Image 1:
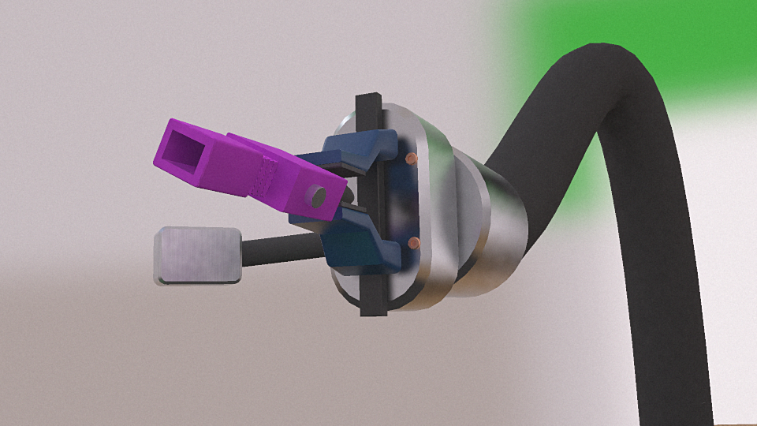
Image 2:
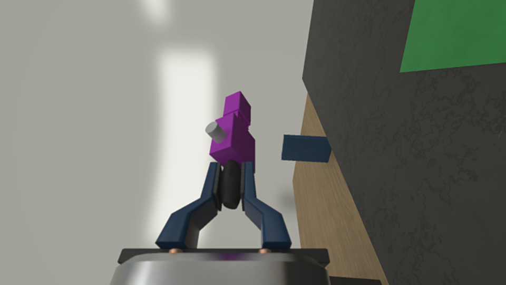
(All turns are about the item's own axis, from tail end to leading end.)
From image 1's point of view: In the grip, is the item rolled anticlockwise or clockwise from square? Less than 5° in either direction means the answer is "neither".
Clockwise
